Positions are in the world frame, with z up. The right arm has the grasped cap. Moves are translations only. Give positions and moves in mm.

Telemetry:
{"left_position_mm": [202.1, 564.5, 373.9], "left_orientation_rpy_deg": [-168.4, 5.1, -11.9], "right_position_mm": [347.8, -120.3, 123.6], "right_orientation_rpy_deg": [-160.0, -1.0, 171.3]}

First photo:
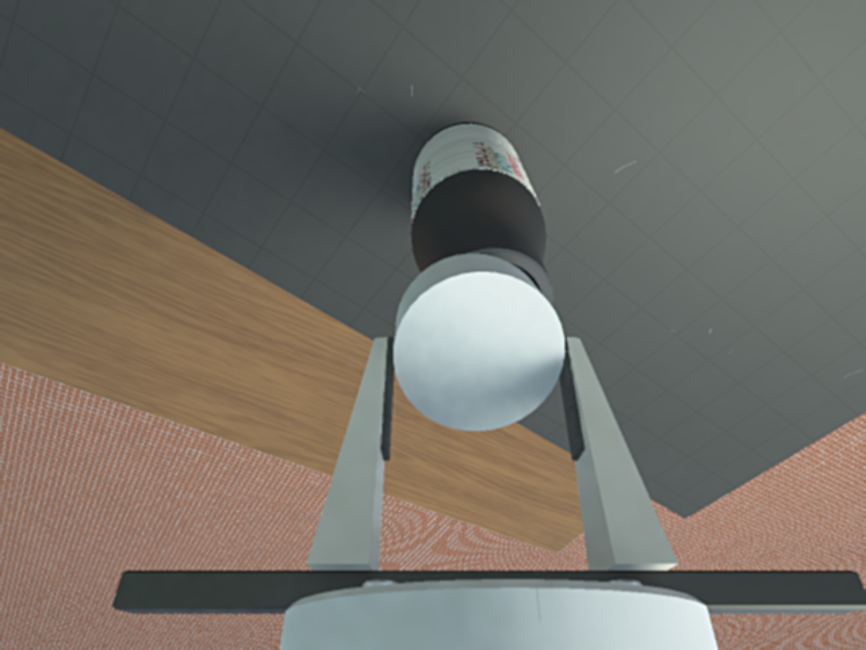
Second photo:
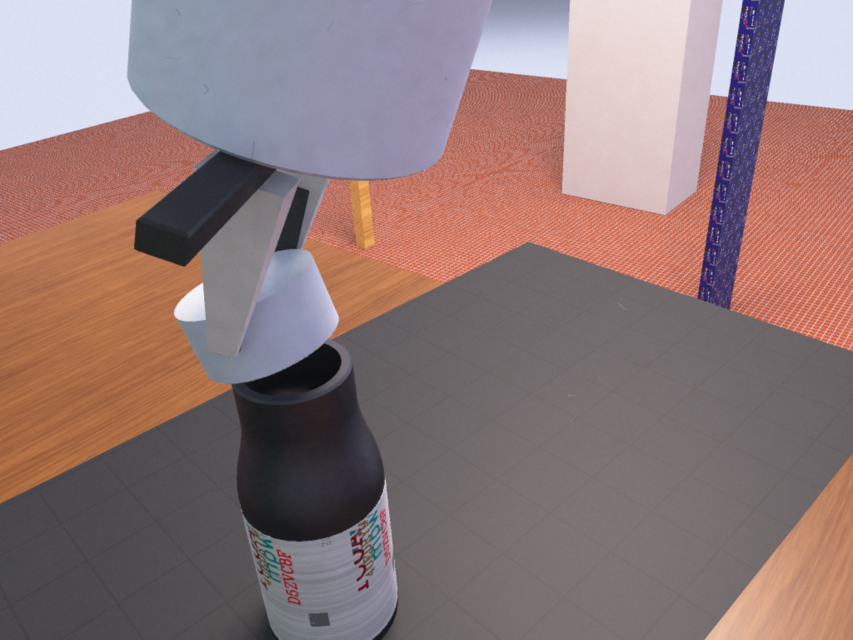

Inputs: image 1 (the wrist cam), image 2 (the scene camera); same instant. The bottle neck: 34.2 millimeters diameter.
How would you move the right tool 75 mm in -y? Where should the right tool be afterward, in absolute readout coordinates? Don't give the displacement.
[347.8, -195.3, 123.6]
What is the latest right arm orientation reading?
[-160.0, -1.0, 171.3]
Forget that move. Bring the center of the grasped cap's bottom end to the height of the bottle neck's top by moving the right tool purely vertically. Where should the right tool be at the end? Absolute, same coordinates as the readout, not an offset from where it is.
[347.8, -120.3, 112.0]
